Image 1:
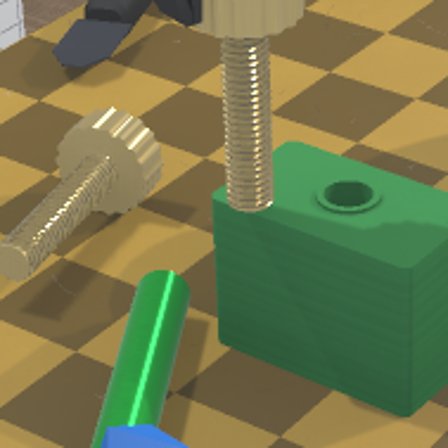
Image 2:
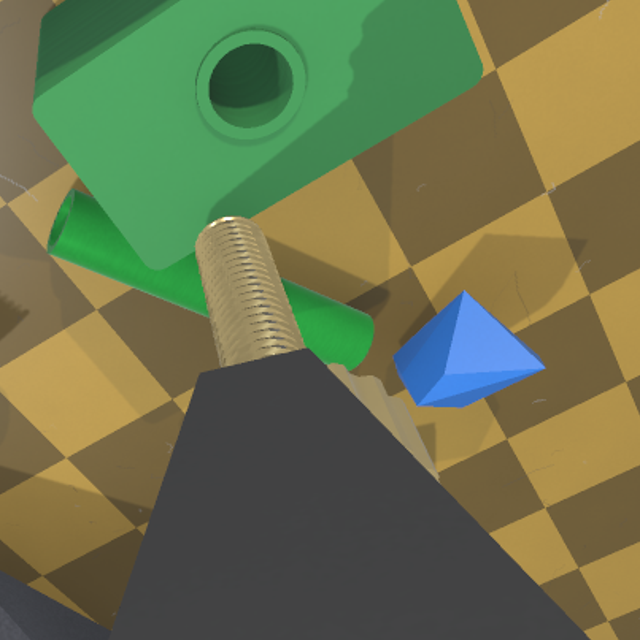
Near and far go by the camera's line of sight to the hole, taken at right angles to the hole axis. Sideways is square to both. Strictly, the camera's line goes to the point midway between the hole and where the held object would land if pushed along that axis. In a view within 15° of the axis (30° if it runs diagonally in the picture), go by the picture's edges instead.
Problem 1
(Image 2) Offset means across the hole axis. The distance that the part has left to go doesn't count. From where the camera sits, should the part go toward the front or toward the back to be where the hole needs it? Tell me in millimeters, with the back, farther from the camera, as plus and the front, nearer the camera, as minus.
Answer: -23 mm

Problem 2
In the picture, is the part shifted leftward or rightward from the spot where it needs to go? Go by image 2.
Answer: It's shifted leftward.

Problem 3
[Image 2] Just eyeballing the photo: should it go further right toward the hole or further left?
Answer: It should go further right.
